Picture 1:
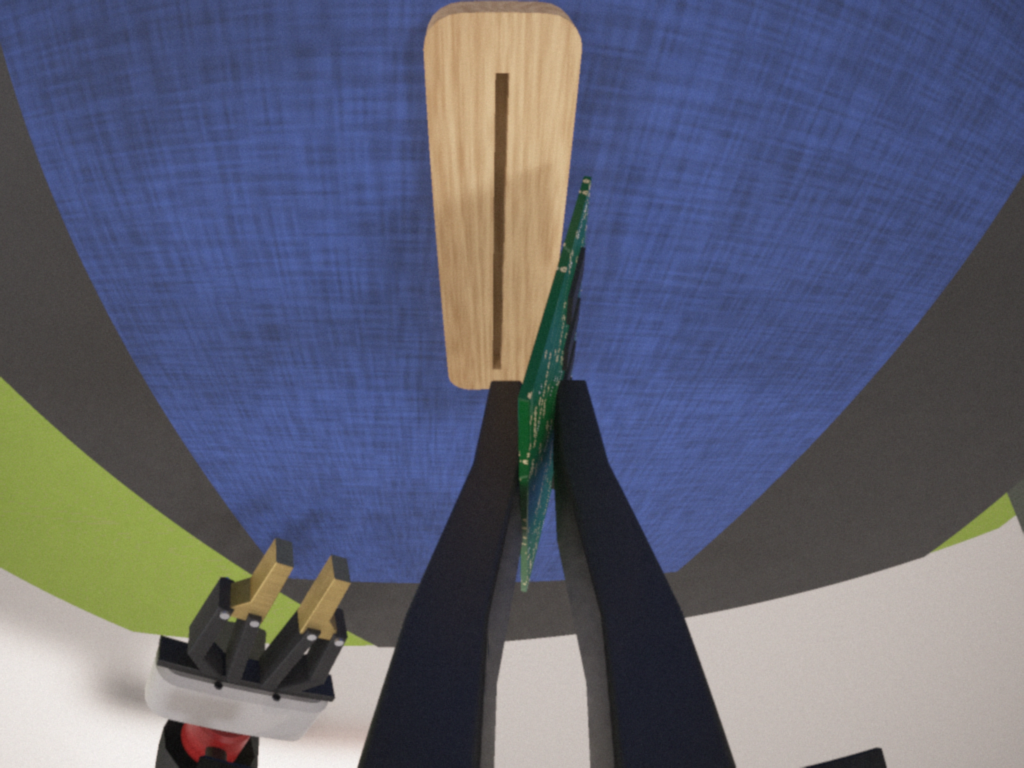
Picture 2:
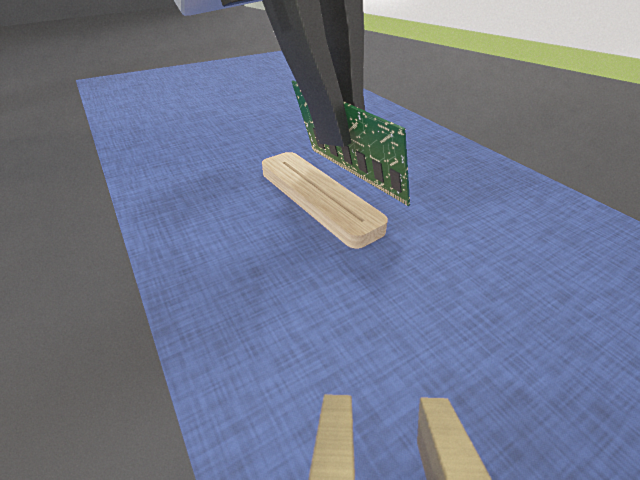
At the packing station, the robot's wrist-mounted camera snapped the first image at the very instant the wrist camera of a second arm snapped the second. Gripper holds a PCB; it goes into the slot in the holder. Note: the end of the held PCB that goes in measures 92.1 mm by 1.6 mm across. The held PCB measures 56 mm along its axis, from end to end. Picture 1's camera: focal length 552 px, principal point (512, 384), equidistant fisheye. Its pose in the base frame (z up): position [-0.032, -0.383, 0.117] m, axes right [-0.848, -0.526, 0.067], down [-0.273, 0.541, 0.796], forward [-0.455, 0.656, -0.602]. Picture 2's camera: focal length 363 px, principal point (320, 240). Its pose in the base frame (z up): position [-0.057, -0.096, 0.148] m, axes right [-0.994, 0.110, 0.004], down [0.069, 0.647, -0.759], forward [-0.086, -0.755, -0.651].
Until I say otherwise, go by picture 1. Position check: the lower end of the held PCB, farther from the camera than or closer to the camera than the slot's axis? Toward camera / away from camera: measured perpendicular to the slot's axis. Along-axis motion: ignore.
Farther
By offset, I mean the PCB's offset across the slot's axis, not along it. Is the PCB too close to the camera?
No.
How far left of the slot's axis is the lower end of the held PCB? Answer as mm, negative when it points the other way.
-15.9
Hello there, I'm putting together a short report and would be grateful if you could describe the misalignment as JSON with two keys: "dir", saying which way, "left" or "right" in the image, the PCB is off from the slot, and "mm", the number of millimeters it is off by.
{"dir": "right", "mm": 15.9}
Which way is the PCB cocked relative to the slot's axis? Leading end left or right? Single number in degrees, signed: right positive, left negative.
18
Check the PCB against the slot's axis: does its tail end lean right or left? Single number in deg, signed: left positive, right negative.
18
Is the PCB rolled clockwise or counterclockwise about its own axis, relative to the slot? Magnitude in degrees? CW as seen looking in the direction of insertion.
Counterclockwise, 3°
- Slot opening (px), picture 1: (498, 251)
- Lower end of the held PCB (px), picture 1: (574, 330)
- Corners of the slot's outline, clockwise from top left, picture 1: (495, 78), (509, 78), (501, 366), (492, 367)
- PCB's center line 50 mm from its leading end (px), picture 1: (530, 506)
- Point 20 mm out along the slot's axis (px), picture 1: (503, 308)
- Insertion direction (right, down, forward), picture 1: [-0.07, -0.80, 0.60]
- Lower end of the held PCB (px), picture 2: (356, 175)
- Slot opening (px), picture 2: (319, 188)
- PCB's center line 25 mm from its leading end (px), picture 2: (350, 145)
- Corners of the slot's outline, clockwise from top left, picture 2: (283, 163), (286, 162), (364, 219), (360, 221)
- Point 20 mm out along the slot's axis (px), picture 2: (319, 162)
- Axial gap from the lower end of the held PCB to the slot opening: 12.0 mm
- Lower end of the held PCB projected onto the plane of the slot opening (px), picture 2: (355, 190)
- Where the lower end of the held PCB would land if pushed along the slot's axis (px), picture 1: (567, 297)
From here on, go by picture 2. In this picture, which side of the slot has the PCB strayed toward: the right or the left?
It has strayed toward the right.
